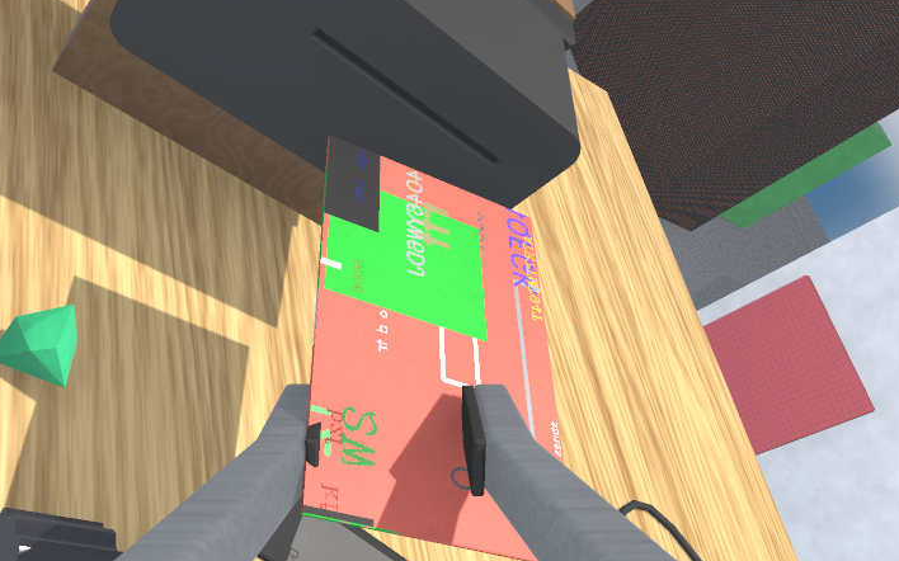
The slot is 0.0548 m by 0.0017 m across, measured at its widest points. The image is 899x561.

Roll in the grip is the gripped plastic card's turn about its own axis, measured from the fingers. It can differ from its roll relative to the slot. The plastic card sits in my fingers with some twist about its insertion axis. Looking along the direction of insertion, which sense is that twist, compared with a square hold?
Clockwise
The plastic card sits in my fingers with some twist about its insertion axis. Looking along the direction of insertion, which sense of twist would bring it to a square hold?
Counterclockwise
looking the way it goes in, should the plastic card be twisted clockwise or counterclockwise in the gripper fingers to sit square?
counterclockwise
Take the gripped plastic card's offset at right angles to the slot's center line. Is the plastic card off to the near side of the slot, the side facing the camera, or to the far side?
far
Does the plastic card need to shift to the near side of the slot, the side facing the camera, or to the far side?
near
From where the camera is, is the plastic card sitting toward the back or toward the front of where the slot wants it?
back
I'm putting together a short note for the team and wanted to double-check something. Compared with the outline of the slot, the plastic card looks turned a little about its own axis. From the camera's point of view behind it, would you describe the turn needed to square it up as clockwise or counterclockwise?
Clockwise
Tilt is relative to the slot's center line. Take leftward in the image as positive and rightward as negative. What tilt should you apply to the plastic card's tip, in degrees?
-2°
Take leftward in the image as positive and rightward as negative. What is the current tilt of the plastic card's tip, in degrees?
2°
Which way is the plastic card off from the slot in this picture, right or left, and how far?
Right, 5 mm
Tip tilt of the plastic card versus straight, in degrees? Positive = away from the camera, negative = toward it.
-2°
